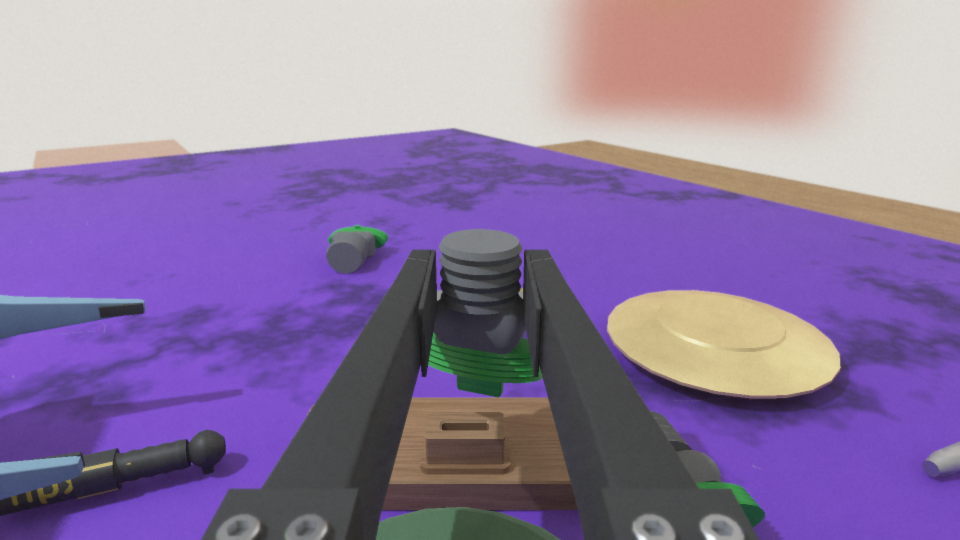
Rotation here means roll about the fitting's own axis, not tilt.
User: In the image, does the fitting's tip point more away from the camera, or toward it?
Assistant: away

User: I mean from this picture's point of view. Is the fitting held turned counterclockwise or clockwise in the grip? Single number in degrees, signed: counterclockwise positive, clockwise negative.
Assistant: -18

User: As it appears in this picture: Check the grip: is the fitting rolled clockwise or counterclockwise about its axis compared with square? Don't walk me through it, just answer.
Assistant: clockwise

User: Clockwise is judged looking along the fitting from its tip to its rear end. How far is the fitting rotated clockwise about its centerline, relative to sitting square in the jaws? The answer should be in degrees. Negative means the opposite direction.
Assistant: -18
